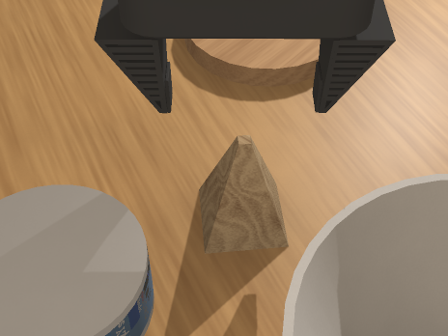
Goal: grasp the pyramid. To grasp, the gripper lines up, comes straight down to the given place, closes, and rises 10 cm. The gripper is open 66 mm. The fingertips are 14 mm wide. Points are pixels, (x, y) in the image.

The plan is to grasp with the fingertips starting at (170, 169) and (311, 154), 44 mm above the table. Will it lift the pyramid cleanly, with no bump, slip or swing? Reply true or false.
true
